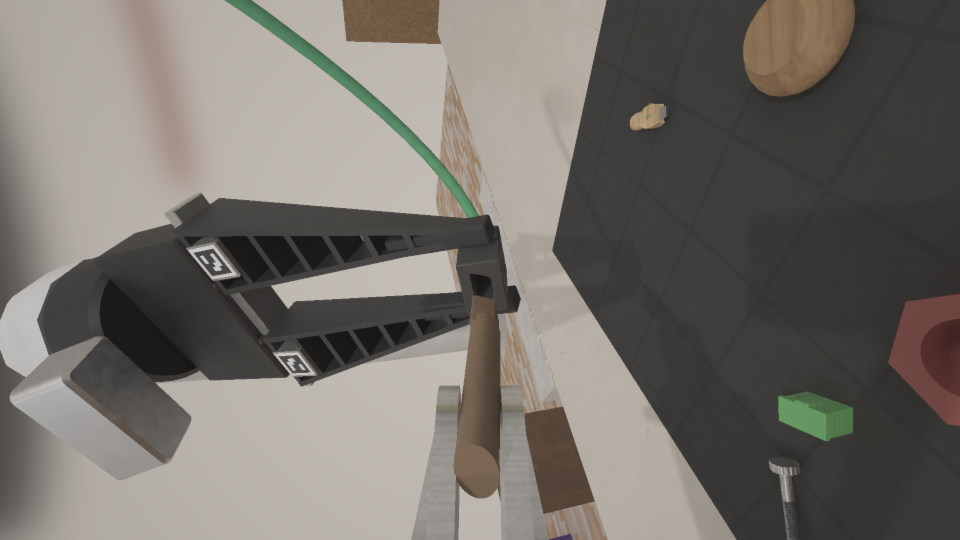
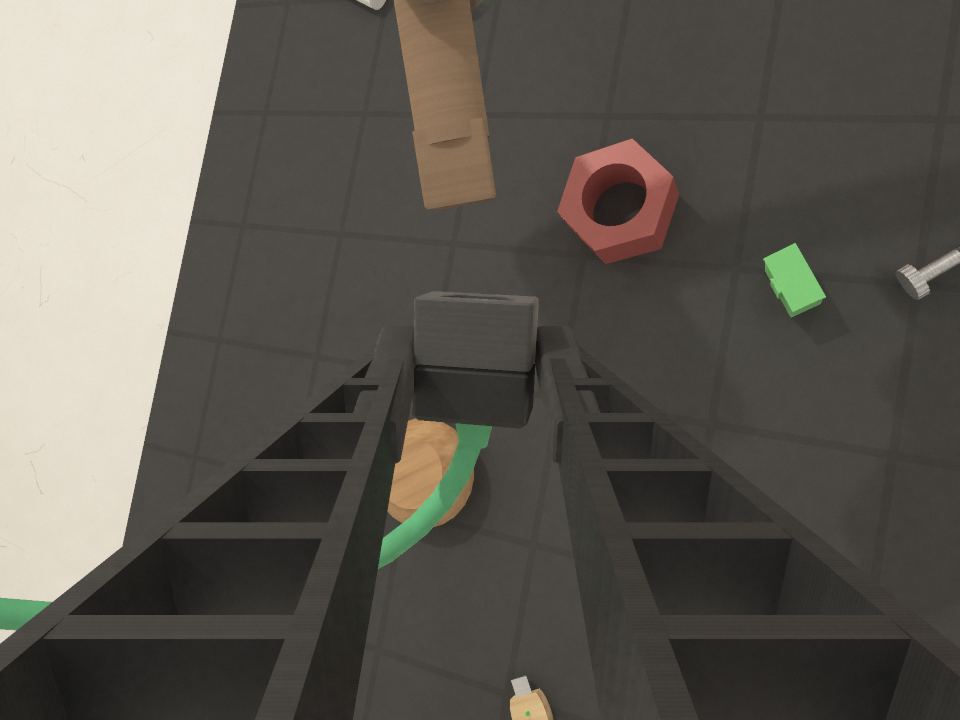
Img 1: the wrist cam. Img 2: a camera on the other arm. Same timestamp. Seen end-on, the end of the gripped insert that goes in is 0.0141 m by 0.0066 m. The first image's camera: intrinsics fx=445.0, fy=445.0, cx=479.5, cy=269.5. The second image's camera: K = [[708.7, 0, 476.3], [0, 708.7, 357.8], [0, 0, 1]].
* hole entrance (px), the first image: (483, 289)
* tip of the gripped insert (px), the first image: (486, 313)
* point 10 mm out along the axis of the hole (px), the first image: (482, 308)
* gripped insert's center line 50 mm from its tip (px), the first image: (478, 436)
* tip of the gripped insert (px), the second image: (463, 204)
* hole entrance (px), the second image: (478, 296)
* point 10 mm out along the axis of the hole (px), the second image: (480, 245)
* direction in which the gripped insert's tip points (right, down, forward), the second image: [0.15, 0.98, 0.14]
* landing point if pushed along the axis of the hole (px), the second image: (460, 294)
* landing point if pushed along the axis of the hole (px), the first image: (487, 278)
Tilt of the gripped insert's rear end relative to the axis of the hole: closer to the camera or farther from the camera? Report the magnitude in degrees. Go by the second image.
farther, 2 degrees
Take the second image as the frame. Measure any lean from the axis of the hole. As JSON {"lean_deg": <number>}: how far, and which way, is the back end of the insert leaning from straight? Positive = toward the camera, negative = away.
{"lean_deg": -2}
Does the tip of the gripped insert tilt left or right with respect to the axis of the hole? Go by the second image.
right
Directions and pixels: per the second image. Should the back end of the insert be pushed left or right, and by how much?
Right, 11°
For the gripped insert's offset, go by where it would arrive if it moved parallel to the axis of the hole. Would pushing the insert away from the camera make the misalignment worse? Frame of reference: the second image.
Yes
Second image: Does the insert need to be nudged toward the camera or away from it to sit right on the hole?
Toward it
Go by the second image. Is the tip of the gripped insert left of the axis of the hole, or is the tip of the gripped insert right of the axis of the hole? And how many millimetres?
left, 3.7 mm
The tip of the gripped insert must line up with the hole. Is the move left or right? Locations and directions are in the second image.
right
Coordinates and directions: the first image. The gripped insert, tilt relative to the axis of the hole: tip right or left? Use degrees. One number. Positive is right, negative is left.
2
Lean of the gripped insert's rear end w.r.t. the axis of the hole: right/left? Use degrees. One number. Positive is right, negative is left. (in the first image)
-2
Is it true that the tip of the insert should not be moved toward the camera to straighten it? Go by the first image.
No
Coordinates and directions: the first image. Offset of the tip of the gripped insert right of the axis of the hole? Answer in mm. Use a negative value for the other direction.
1.4
